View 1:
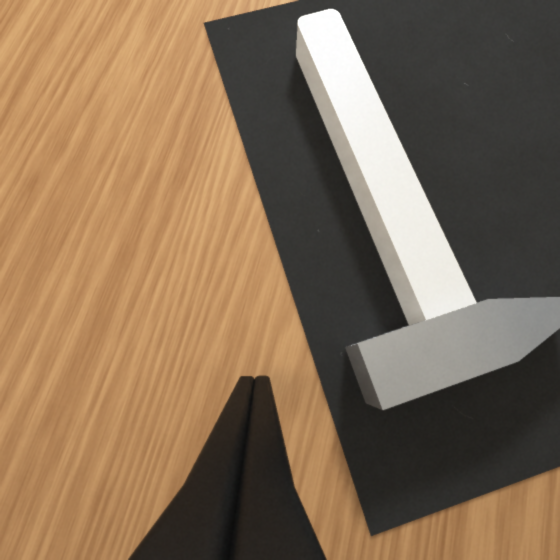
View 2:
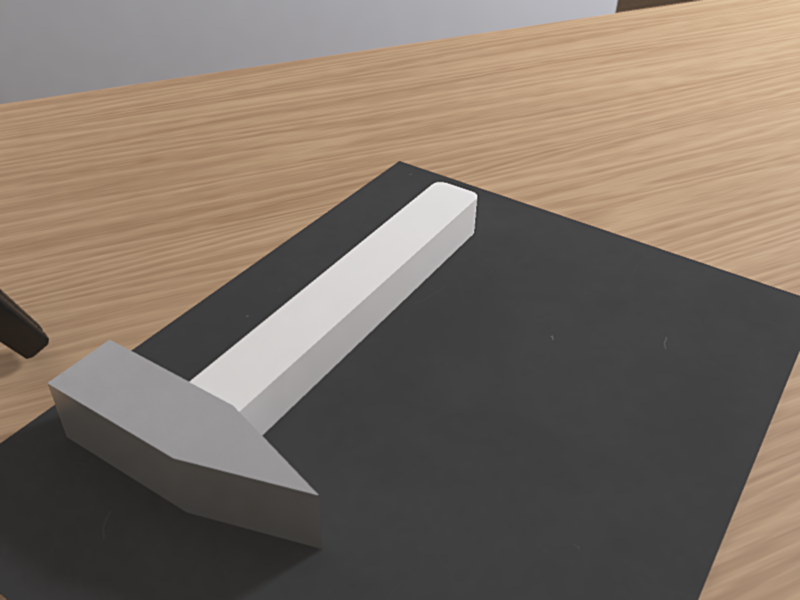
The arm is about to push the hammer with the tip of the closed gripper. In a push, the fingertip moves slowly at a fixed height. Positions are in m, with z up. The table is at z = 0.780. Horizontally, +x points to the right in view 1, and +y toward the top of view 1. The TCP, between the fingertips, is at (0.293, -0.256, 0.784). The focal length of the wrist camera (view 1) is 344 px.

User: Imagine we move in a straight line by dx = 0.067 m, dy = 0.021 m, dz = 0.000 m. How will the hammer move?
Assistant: It slides along with almost no turn.

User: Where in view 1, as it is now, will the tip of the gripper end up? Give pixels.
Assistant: (405, 337)

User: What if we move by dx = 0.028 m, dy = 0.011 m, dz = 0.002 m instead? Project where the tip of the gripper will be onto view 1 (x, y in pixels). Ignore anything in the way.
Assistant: (319, 360)

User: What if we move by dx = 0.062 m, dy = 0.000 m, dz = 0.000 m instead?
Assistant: (397, 385)

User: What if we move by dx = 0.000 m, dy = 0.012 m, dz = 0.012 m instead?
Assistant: (253, 356)
